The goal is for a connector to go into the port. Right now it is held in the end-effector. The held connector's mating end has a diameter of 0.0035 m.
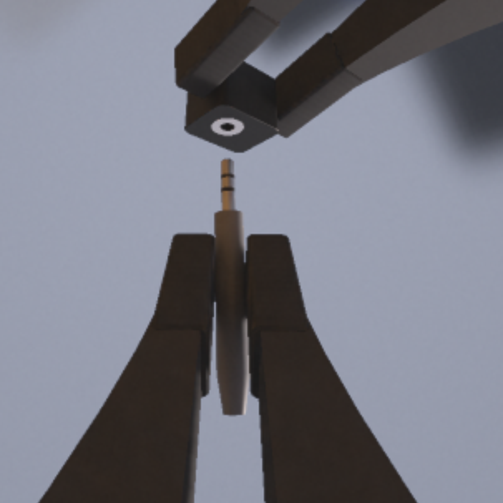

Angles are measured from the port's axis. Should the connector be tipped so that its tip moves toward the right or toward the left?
Its tip should move toward the right.
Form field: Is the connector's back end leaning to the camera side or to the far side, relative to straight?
The back end leans 4° to the far side.
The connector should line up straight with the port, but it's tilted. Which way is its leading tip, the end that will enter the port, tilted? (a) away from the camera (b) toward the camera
b
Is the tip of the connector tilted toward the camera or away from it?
toward
